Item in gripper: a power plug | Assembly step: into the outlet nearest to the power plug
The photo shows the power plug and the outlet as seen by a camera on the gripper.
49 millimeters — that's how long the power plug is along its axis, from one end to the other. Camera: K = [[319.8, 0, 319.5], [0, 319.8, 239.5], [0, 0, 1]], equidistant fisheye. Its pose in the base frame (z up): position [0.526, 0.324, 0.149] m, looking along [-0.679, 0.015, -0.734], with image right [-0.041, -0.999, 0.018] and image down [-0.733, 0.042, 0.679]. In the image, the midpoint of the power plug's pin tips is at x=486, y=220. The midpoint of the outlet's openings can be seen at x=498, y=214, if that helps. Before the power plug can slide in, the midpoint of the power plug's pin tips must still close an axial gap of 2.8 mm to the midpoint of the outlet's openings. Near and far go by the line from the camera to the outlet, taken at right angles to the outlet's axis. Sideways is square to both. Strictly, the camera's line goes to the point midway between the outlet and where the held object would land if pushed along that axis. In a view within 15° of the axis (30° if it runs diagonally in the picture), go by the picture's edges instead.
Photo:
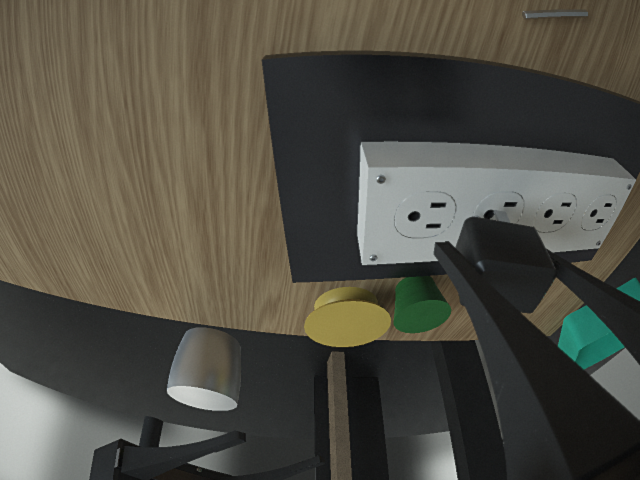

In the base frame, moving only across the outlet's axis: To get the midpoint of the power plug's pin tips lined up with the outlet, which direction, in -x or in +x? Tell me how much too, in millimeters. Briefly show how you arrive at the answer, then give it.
Move right ≈ 7.2 mm, along [0.67, -0.74, 0.00]
Move away from the camera ≈ 4.4 mm, along [-0.74, -0.67, 0.00]
x: 7.2 × 0.67 + 4.4 × -0.74 = 1.6 mm
Answer: +x, 1.6 mm
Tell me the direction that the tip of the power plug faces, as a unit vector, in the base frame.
[-0.08, -0.21, -0.97]
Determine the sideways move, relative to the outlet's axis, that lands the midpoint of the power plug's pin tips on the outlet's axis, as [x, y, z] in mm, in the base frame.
[1.6, -8.3, 0.0]
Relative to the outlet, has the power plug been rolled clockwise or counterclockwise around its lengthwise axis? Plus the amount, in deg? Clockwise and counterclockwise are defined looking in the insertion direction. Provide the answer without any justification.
Clockwise, 3°
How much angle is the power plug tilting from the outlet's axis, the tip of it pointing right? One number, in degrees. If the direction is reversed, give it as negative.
6
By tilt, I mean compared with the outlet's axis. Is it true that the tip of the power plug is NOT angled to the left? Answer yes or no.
yes
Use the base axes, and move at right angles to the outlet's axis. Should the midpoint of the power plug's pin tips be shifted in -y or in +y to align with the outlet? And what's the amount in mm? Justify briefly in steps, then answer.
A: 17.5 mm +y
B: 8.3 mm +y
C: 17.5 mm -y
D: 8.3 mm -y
Move right ≈ 7.2 mm, along [0.67, -0.74, 0.00]
Move away from the camera ≈ 4.4 mm, along [-0.74, -0.67, 0.00]
y: 7.2 × -0.74 + 4.4 × -0.67 = -8.3 mm
Answer: D
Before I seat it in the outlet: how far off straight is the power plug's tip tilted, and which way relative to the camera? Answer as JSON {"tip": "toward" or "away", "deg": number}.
{"tip": "away", "deg": 12}
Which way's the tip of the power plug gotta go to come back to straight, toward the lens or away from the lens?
Toward
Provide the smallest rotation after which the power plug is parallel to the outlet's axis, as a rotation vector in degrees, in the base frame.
[12, -5, 0]
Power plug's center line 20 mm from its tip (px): x=495, y=246
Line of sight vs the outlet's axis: 49°
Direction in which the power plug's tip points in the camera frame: [0.20, -0.61, 0.77]
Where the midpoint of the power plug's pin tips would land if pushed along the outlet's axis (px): x=484, y=217
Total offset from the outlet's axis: 8.5 mm
